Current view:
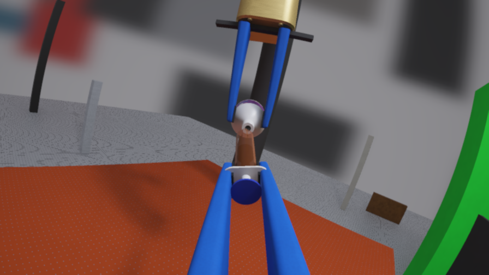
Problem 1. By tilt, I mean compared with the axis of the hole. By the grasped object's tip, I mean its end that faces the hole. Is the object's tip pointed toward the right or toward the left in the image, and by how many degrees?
Toward the left, 3°
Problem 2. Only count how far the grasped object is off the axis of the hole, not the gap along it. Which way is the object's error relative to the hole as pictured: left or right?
Left
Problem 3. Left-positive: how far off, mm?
2.8 mm
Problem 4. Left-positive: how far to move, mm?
-2.8 mm
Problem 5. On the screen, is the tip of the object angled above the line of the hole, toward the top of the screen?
Yes
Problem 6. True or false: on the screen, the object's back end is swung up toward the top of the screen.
False
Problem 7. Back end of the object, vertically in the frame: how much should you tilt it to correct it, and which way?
7°, up
